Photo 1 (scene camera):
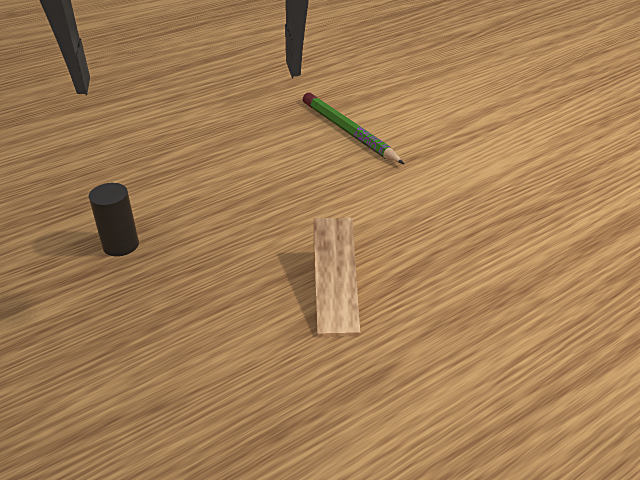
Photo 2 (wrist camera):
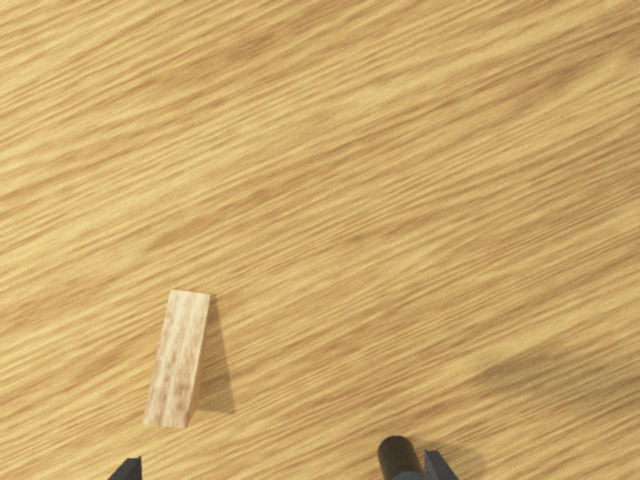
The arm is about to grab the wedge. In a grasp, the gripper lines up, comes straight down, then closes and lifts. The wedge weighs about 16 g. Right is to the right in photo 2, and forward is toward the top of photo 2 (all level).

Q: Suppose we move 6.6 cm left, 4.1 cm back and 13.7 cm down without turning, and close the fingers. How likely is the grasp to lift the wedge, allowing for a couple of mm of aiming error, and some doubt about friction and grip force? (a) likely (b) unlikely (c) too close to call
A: c

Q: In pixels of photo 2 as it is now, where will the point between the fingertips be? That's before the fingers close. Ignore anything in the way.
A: [185, 419]

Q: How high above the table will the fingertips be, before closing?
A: 0.6 cm

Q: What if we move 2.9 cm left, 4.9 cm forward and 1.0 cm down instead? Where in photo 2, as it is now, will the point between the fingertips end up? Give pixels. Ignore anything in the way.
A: [193, 316]

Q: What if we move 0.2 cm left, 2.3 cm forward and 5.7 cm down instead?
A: [286, 350]

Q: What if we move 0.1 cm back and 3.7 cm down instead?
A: [289, 427]

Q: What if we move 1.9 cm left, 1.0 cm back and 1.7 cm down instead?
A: [230, 479]

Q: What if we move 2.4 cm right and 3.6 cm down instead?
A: [352, 426]
